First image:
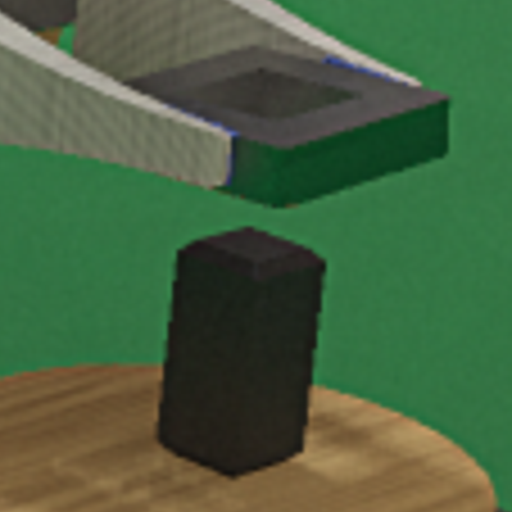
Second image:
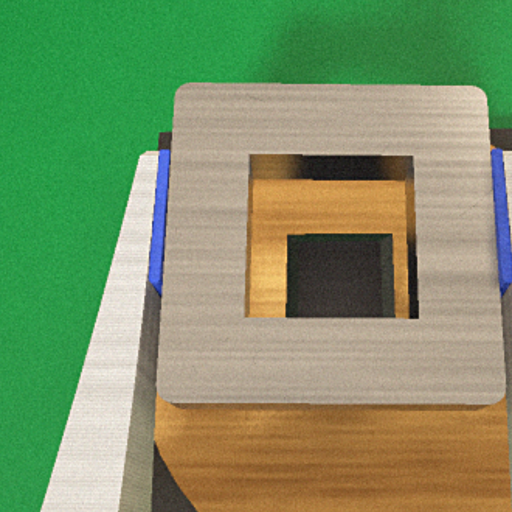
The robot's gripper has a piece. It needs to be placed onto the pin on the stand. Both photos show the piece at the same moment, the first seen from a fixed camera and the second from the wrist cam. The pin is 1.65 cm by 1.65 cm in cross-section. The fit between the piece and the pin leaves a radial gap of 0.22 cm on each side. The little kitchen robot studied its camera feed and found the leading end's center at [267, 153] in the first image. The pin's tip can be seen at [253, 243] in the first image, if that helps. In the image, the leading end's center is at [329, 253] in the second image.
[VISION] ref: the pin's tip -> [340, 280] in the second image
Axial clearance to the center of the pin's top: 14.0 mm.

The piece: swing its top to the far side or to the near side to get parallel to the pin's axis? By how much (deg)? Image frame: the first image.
0°
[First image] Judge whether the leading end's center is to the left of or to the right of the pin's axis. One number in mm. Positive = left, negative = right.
-0.5
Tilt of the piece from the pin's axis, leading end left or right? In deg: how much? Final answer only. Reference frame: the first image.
4° right
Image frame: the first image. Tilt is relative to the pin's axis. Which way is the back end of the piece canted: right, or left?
It's canted left.
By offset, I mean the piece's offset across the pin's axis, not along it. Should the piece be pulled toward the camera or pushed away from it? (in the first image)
pulled
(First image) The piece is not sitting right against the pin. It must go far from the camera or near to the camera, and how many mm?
Near to the camera, by 1.3 mm.
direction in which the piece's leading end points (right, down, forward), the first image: [-0.04, 0.99, 0.14]
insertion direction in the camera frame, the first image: [-0.12, 0.98, 0.13]
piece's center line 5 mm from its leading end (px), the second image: [330, 243]
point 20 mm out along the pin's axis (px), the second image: [338, 236]
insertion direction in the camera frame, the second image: [0.03, 0.37, 0.93]
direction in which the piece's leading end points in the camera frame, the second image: [-0.02, 0.32, 0.95]
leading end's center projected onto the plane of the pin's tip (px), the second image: [331, 283]
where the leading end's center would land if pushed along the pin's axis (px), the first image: [256, 241]
